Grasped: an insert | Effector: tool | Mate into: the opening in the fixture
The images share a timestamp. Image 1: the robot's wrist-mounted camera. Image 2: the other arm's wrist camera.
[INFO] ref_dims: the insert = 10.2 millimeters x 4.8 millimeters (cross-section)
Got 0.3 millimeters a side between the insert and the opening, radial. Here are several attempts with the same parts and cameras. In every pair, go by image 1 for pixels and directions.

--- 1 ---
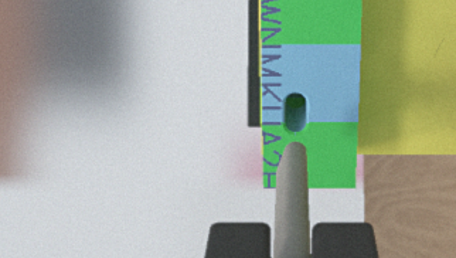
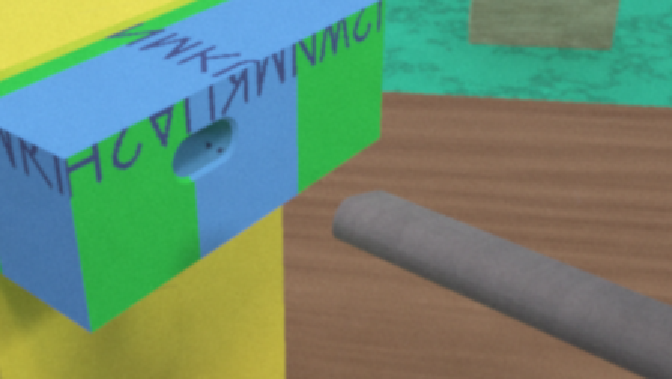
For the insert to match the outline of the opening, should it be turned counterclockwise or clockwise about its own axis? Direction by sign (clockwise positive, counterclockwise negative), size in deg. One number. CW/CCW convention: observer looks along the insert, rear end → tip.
-19.3
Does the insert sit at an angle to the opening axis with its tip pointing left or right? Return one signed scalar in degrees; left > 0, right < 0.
0.0
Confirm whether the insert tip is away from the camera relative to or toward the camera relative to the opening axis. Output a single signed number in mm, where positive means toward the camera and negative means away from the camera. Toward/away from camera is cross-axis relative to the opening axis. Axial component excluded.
-1.1
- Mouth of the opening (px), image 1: [295, 113]

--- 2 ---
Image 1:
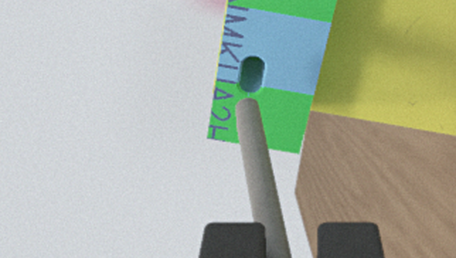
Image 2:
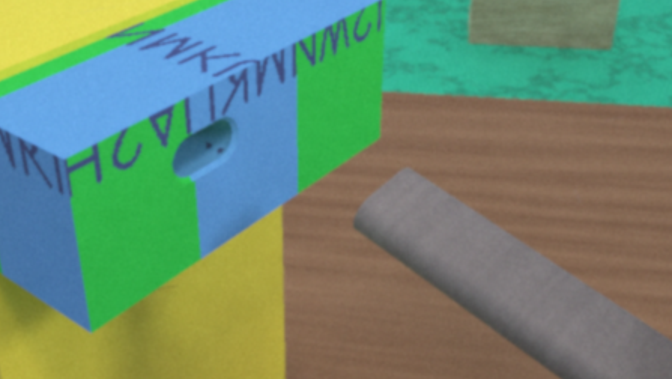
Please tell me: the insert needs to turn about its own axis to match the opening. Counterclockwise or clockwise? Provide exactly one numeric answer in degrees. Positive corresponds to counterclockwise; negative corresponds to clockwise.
-10.7
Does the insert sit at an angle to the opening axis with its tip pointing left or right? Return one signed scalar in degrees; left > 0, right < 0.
+12.9
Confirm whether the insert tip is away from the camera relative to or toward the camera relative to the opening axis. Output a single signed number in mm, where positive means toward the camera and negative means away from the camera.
+4.8
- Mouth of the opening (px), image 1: [251, 76]

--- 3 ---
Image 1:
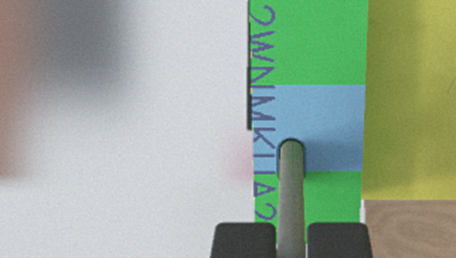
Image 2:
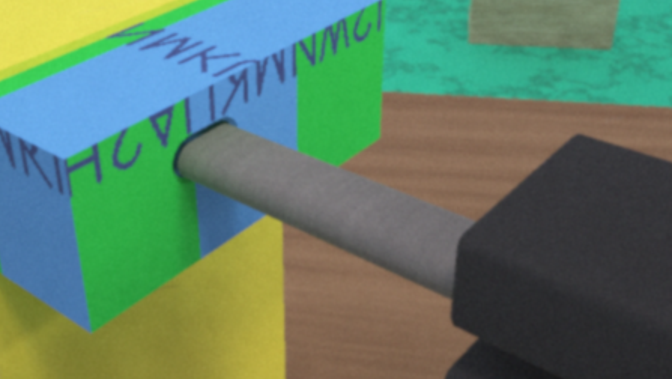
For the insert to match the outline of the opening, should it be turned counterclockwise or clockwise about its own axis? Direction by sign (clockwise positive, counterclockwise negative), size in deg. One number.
0.0
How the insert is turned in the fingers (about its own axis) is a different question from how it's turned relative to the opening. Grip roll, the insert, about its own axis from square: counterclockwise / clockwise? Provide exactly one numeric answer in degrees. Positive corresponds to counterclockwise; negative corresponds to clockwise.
0.0
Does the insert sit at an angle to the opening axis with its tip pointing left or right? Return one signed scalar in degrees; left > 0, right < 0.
0.0
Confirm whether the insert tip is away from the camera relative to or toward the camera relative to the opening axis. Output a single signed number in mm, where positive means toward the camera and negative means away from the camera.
0.0
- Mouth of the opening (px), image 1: [291, 161]

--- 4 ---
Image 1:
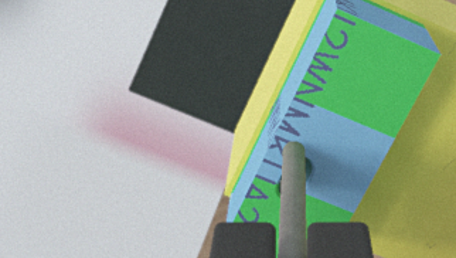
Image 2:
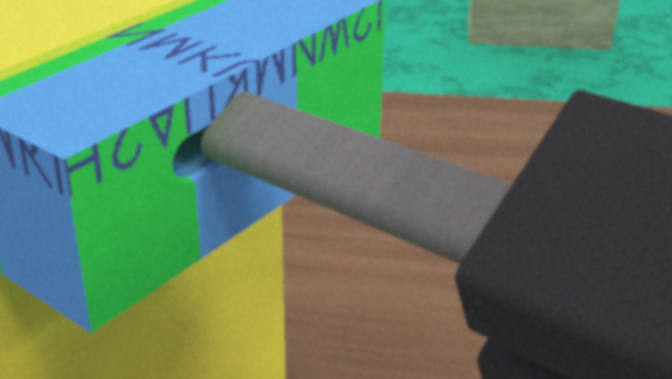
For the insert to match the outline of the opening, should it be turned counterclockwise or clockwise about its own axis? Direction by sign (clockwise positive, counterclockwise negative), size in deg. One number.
+24.4
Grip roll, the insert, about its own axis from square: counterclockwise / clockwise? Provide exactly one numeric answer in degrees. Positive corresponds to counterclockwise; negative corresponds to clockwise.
0.0
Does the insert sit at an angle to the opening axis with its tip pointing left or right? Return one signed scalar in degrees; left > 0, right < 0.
-0.6
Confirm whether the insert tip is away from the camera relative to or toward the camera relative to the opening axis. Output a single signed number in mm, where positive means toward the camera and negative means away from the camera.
+4.3
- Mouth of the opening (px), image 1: [295, 179]
